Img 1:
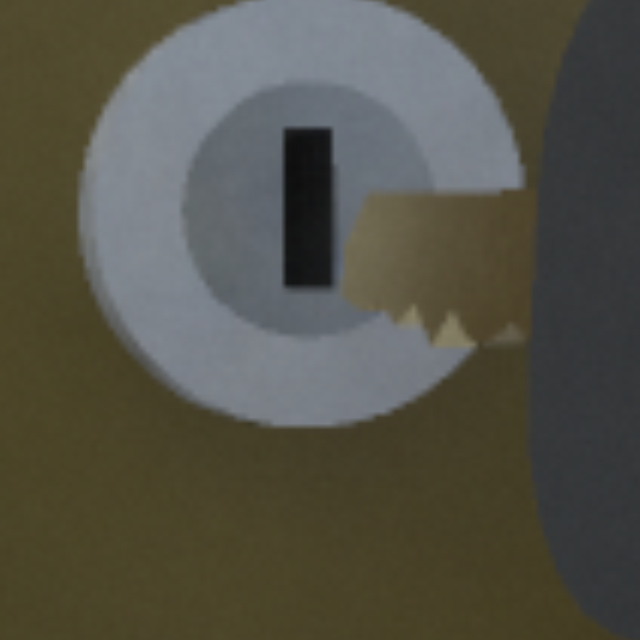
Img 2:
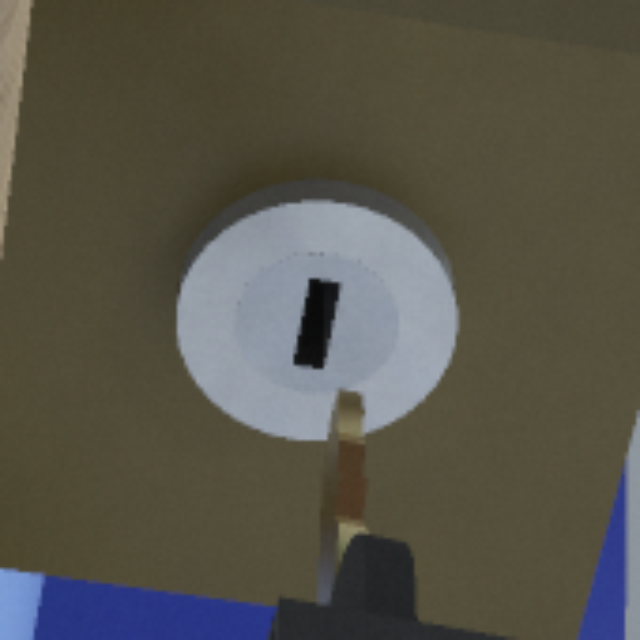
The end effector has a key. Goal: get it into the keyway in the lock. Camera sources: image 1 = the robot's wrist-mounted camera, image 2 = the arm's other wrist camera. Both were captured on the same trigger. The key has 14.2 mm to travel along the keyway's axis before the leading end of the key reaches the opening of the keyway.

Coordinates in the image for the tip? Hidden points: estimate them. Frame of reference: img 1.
(361, 273)

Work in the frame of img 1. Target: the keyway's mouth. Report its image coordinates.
(309, 209)

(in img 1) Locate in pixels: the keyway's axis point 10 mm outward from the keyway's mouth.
(369, 204)

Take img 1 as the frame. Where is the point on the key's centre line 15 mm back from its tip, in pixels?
(481, 281)

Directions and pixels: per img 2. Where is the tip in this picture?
(347, 404)

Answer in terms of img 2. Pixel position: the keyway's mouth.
(316, 323)

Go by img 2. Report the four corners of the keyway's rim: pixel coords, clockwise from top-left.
(309, 277), (341, 282), (323, 369), (292, 364)

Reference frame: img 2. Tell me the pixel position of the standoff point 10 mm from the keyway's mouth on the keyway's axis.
(316, 402)

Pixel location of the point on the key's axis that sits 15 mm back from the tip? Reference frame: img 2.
(344, 543)

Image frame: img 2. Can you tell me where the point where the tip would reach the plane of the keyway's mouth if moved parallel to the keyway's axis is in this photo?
(344, 291)

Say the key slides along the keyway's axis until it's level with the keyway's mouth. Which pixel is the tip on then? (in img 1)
(277, 274)

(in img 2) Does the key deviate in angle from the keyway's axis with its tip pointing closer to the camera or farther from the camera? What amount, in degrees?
2 deg farther

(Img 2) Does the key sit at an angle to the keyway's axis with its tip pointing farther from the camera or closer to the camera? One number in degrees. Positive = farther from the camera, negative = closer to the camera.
+2

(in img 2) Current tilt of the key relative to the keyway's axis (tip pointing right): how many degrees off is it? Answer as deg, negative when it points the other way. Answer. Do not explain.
+1

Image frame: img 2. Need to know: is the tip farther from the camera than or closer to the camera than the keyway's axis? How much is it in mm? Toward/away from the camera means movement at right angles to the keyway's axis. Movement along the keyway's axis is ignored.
3.2 mm closer

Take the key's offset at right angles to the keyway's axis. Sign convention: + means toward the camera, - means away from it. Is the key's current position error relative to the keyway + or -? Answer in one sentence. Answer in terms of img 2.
The error is +.
